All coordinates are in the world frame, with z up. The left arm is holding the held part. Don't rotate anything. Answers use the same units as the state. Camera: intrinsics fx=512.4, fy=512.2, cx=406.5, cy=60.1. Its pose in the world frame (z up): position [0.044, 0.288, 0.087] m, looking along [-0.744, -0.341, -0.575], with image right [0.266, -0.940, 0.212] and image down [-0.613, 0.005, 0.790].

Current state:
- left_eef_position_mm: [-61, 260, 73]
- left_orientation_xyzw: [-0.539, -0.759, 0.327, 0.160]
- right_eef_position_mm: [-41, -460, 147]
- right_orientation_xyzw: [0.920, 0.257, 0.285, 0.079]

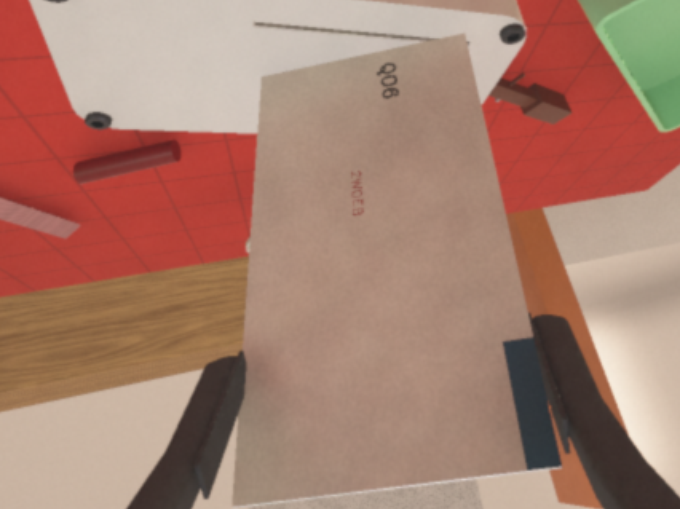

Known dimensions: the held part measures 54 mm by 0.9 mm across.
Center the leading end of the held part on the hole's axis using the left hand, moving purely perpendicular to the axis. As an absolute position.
[-54, 260, 73]
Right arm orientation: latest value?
[0.920, 0.257, 0.285, 0.079]
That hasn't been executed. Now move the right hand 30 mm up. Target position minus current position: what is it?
[0, 0, 30]
